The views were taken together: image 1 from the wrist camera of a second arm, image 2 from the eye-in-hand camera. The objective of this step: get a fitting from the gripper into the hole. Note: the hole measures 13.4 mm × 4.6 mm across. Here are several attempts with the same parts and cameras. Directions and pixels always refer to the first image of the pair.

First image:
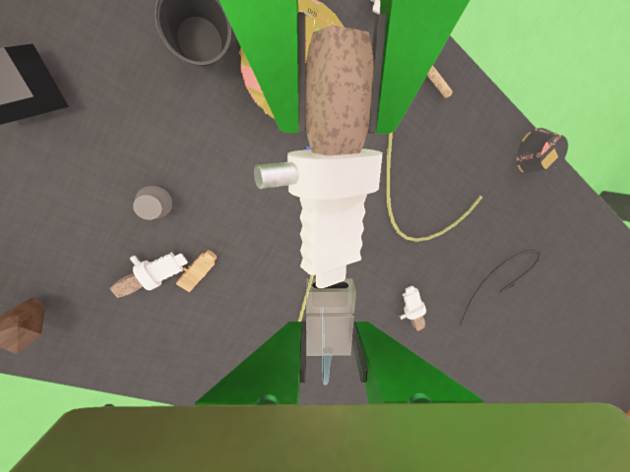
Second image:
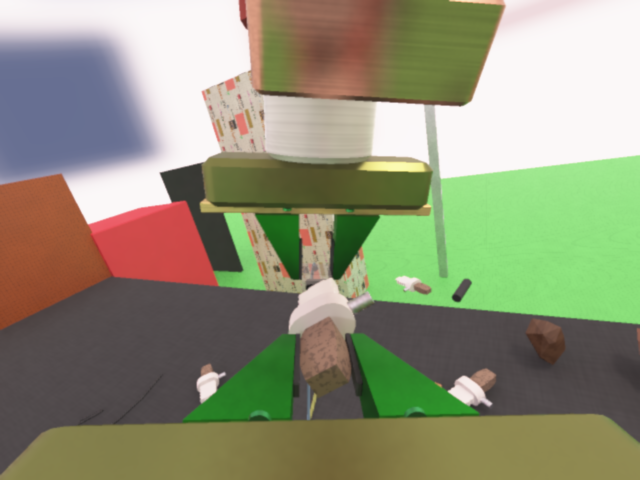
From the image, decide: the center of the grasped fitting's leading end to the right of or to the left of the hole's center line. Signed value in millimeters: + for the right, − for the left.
0.1
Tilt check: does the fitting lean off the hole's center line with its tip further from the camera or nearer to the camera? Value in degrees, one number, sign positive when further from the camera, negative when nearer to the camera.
0
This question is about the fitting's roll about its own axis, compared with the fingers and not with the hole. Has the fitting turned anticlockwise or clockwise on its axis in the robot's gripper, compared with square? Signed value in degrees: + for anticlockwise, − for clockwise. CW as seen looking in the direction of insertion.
31
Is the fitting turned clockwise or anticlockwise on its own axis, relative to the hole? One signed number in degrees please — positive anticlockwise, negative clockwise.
31
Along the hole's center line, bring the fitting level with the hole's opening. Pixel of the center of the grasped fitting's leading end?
[330, 288]
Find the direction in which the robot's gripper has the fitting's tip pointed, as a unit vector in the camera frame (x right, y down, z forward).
[-0.01, 0.91, 0.40]

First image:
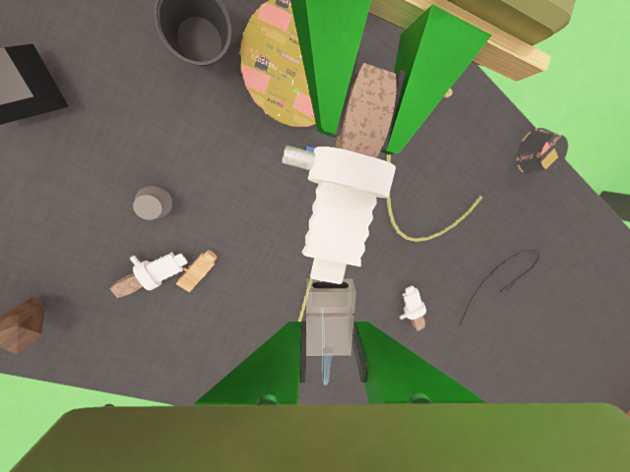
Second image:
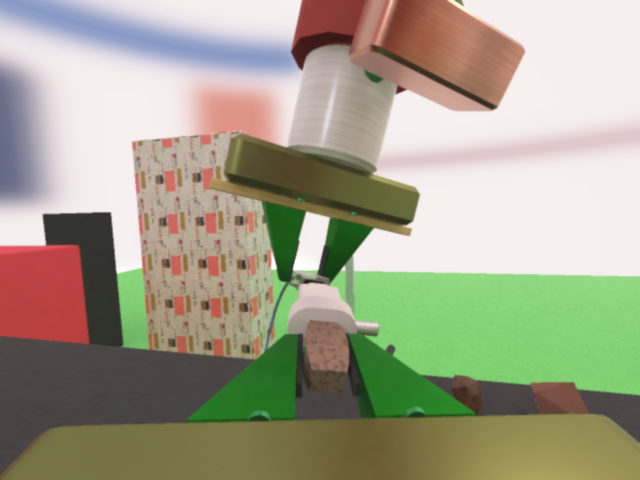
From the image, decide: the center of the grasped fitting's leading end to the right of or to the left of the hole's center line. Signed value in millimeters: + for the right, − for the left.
-1.7
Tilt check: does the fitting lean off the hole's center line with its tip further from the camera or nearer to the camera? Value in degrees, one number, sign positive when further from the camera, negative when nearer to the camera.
-19
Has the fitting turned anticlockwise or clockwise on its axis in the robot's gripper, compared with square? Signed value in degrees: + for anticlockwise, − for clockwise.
-6
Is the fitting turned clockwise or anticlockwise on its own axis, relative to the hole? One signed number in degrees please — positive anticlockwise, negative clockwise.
6
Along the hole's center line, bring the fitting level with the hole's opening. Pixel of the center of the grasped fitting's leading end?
[325, 284]
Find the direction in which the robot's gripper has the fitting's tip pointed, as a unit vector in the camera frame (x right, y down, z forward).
[-0.22, 0.97, 0.09]

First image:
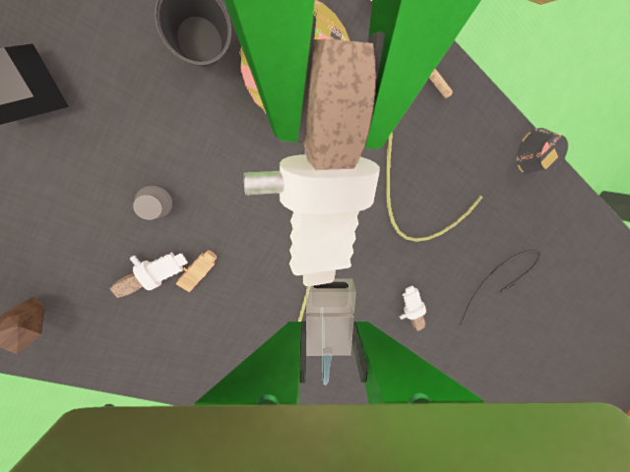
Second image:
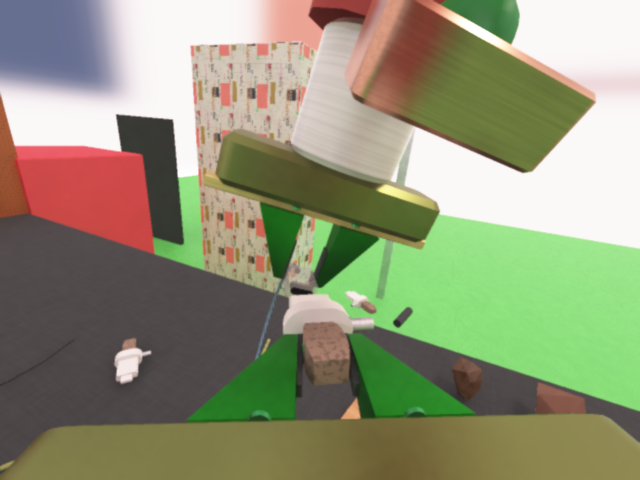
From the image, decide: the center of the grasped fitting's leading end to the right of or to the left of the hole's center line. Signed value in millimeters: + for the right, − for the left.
-4.4
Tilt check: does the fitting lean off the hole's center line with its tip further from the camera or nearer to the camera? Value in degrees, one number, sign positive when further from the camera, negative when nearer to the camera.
9
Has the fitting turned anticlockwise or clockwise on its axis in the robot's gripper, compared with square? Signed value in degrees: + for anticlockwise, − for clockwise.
1
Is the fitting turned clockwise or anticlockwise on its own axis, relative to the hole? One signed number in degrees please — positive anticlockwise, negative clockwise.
17
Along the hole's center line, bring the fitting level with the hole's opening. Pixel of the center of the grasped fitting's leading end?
[318, 282]
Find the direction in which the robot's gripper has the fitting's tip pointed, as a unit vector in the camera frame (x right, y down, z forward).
[-0.07, 0.84, 0.54]

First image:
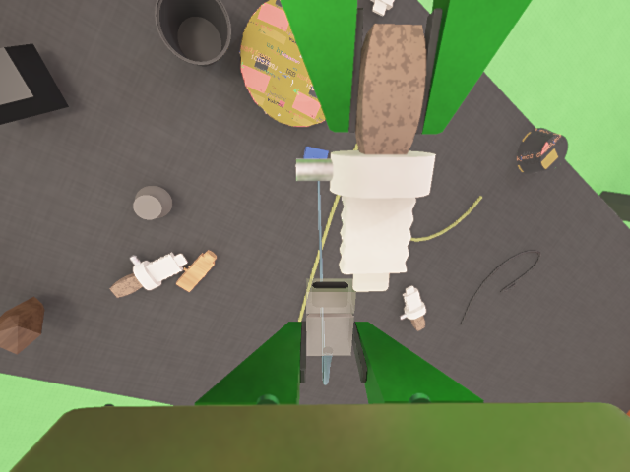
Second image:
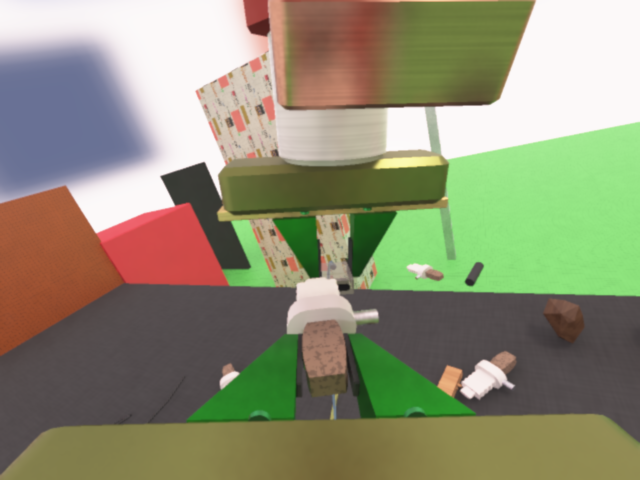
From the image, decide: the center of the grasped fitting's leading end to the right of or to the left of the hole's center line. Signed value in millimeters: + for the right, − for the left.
14.0
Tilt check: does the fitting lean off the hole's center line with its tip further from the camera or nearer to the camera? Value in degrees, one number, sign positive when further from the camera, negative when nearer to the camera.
-2
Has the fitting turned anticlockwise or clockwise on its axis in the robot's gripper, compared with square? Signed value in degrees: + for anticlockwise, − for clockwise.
7
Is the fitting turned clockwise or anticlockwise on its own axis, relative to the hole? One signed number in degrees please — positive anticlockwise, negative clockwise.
3
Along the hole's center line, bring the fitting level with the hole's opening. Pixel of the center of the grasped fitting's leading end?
[369, 296]
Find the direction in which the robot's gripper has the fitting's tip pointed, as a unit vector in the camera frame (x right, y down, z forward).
[0.00, 0.93, 0.37]

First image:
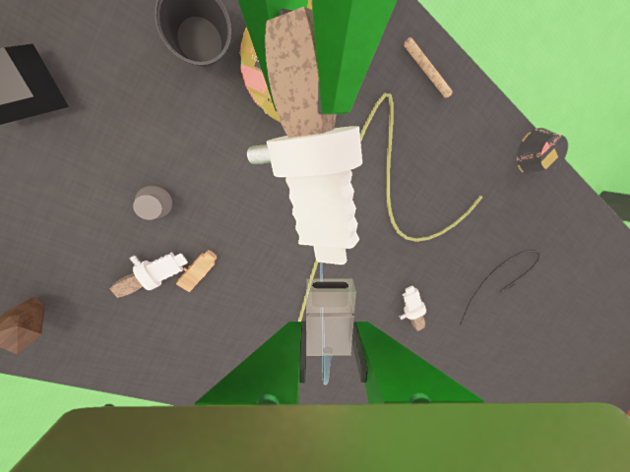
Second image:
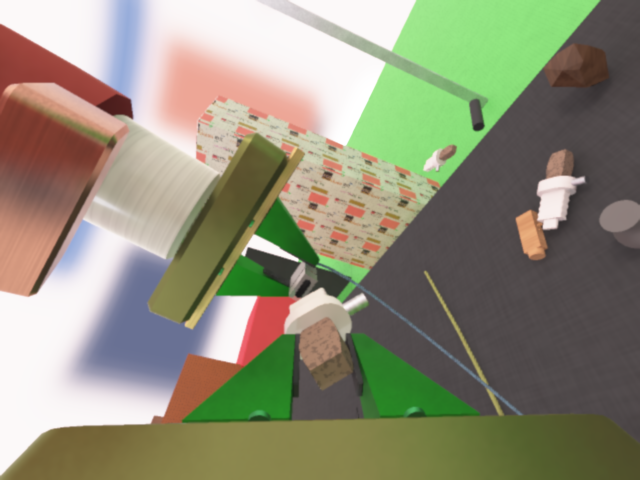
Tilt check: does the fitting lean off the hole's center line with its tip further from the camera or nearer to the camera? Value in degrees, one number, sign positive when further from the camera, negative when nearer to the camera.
1
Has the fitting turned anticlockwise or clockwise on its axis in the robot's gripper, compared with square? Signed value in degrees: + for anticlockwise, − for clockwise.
29
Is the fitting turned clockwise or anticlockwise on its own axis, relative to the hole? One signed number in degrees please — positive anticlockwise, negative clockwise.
-28
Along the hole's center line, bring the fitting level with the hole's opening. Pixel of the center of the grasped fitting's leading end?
[330, 280]
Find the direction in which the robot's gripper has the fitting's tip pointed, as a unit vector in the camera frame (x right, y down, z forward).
[0.16, 0.90, 0.40]
